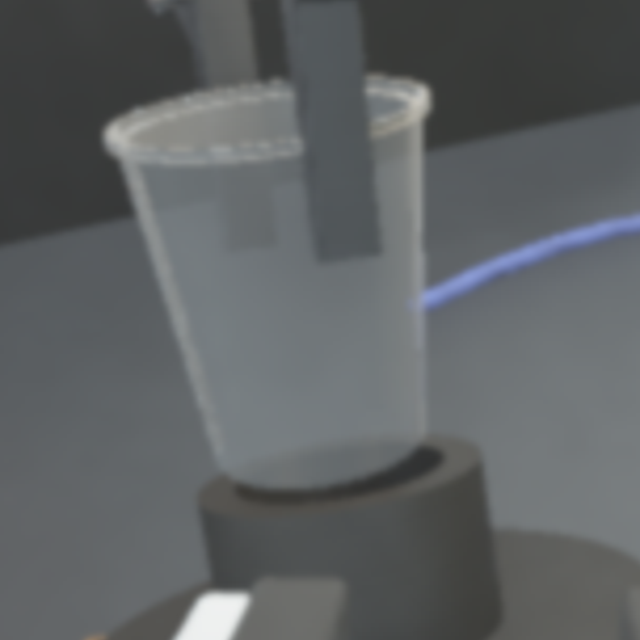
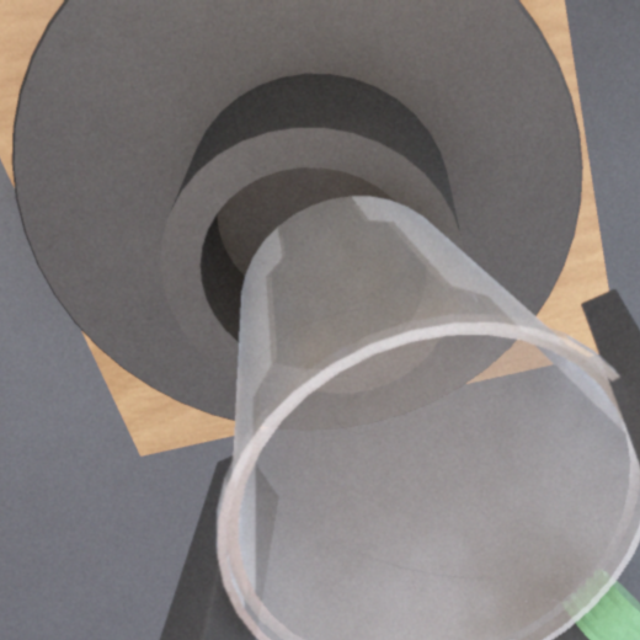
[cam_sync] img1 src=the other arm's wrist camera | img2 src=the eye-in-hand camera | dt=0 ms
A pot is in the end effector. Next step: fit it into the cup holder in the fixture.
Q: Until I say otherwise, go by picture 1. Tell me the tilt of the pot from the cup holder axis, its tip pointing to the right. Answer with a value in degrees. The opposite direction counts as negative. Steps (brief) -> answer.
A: Tip at [322, 441]
50 mm back along its center line: [279, 176]
If it were straight, that would be at [278, 169]
The difference has a component of 0.3 px to the right
At about 5.83 px/mm, that's 0.3 / 5.83 = 0.1 mm
Its rear end leans asin(0.1 / 50) = 0° that way
Answer: 0
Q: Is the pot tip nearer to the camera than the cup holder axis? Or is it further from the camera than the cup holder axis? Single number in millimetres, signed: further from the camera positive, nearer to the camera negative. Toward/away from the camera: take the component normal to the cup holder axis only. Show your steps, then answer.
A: Picture 1: tip at [322, 441], cup holder at [340, 471]
Picture 2: tip at [352, 300], cup holder at [313, 274]
Let g be the gap along the axis, d the offset away from picture 1's camera, and s the offset to the right in picture 1
s ≈ -2.5 mm
In picture 1 it looks 6.1 mm out along the axis: 0.97 g + 0.24 d = 6.1
In picture 2 it looks 6.9 mm across the axis (right is positive): -0.96 d - 0.29 s = 6.9
Solving: g = 7.9 mm, d = -6.4 mm
Answer: -6.4
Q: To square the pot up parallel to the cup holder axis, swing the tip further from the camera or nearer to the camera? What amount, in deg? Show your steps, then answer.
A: If it were straight, the pot would be seen about 77° from end-on
It's seen about 66° from end-on
Its rear end leans 77 - 66 = 11° nearer to the camera, so its tip points further from the camera
Answer: 11° nearer
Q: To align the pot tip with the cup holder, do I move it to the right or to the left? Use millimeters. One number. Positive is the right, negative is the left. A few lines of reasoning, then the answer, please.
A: Tip at [322, 441], cup holder at [340, 471]
Gap along the axis ≈ 7.9 mm
Pushed straight in, it lands at [328, 482]
Its miss has a component of 13.4 px to the left
Scale that way ≈ 5.41 px/mm
Offset = 13.4 / 5.41 = 2.5 mm
Answer: 2.5
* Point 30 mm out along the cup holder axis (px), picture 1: [315, 316]
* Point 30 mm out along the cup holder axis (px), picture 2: [306, 363]
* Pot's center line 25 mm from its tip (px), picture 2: [382, 372]
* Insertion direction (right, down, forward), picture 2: [-0.03, -0.50, 0.86]
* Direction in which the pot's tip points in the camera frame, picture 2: [-0.22, -0.46, 0.86]
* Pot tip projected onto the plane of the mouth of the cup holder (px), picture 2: [352, 279]
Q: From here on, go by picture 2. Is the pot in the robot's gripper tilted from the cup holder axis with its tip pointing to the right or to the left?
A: Left
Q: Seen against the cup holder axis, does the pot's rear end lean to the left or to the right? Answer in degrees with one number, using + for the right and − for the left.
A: 11
